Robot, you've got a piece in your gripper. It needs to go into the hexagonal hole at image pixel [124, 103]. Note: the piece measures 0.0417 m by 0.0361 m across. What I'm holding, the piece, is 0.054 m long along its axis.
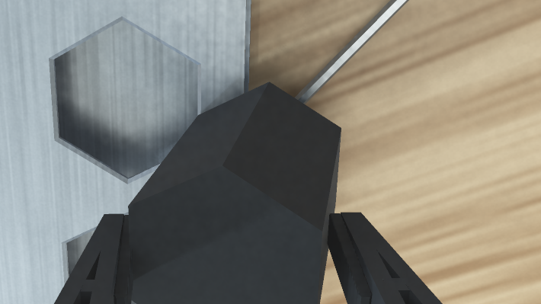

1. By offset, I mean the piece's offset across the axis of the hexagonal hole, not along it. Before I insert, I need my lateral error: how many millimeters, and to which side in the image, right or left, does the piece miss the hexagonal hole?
39 mm, right

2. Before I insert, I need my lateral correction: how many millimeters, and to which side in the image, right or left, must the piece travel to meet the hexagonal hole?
39 mm, left

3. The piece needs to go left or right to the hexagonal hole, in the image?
Left

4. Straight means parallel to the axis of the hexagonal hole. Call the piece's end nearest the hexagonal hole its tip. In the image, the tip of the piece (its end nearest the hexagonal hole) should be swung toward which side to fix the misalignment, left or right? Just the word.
left

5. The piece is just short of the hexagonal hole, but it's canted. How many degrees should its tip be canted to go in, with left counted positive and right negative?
+6.1°

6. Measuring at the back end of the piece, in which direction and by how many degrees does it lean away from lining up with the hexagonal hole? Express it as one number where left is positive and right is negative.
+6.1°
